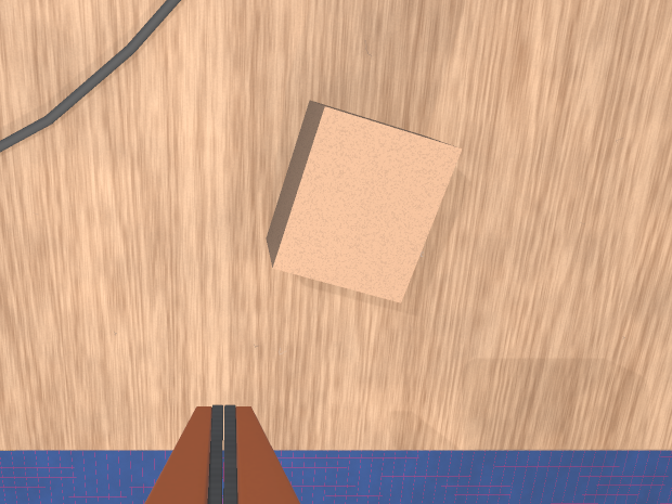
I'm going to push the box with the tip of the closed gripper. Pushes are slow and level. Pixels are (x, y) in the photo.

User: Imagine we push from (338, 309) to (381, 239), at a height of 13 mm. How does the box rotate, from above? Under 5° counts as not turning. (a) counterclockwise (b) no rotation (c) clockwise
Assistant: a

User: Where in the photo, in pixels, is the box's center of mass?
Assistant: (353, 198)

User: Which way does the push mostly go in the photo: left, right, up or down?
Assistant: up
